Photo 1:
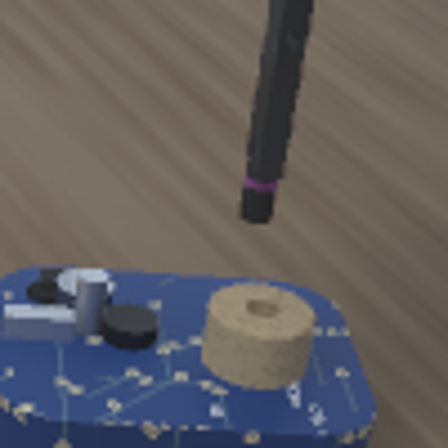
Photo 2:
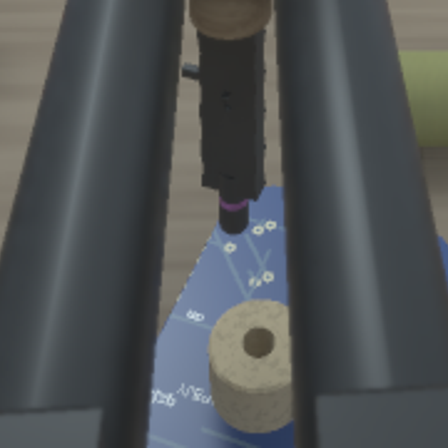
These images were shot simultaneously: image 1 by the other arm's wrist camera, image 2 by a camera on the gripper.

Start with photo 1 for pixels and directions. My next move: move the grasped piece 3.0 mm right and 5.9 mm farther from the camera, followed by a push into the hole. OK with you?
Yes. It's already straight, so go ahead.
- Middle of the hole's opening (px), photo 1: (263, 308)
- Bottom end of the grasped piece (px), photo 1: (255, 217)
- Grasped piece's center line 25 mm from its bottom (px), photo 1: (289, 18)
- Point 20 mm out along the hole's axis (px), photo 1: (289, 166)
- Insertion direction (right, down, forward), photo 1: [-0.09, 0.84, 0.54]
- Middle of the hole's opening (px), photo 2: (258, 342)
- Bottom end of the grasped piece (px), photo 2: (234, 223)
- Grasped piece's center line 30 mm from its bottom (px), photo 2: (231, 44)
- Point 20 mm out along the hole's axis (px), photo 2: (256, 231)
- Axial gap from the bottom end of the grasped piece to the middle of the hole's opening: 15.3 mm
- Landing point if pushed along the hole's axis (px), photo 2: (236, 305)
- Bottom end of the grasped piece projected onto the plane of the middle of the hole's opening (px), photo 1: (235, 326)
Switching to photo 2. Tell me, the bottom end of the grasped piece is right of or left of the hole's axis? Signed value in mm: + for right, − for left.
-2.9
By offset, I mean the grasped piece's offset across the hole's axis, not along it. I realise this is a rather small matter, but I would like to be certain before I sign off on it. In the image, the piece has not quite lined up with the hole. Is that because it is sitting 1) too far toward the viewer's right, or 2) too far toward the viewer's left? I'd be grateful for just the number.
2
